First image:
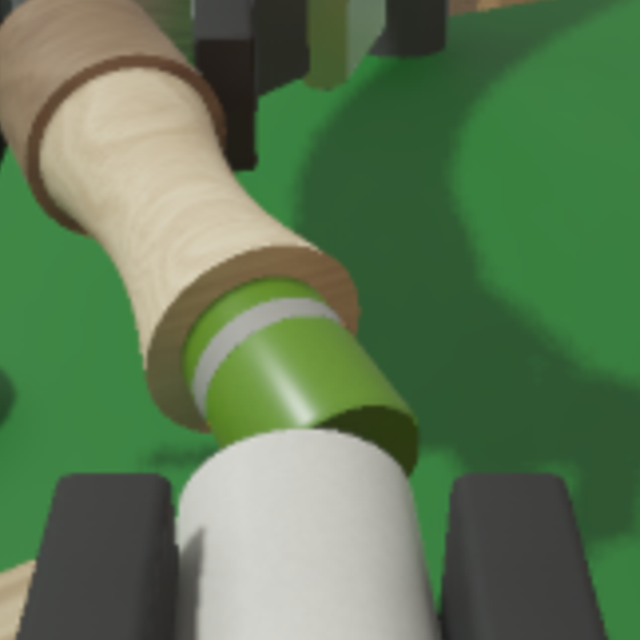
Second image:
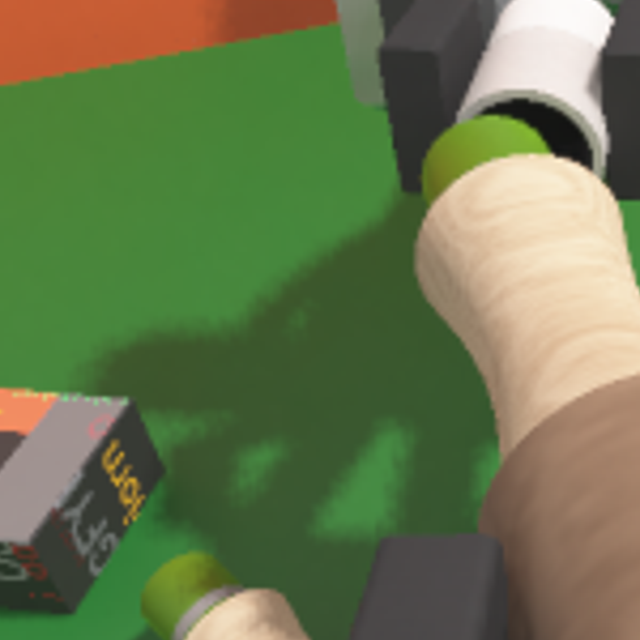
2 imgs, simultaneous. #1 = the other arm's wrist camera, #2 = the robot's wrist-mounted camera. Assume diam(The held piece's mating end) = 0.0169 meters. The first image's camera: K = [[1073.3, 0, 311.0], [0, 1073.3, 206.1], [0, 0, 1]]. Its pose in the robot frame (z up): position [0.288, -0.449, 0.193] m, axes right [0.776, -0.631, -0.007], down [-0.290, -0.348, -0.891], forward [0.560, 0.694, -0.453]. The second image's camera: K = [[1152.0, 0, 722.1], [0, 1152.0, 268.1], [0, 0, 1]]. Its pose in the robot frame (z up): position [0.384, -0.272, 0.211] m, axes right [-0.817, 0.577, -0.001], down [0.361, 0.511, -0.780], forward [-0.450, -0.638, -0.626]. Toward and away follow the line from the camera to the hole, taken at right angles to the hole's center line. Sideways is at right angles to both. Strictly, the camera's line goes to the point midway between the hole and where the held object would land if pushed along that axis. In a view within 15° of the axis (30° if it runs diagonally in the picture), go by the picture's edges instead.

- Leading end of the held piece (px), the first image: (343, 475)
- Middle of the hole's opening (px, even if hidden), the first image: (296, 515)
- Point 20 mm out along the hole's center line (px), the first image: (284, 365)
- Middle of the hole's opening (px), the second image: (526, 160)
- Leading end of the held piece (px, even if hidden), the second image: (486, 173)
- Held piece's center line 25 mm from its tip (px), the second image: (532, 270)
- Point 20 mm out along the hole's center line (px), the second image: (503, 240)
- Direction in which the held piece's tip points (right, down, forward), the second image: [-0.37, -0.50, 0.78]
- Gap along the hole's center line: 4 mm
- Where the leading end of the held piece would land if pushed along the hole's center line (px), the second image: (491, 158)
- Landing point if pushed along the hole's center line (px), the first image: (348, 510)
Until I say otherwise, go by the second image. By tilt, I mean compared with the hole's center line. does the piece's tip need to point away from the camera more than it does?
no
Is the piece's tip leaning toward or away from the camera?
It's leaning away from the camera.
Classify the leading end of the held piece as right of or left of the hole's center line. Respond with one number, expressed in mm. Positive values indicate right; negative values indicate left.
-4
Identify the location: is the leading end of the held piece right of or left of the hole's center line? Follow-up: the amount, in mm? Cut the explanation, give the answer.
4 mm left
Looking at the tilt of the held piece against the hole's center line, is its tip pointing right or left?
Left
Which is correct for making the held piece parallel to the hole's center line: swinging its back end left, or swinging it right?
Left
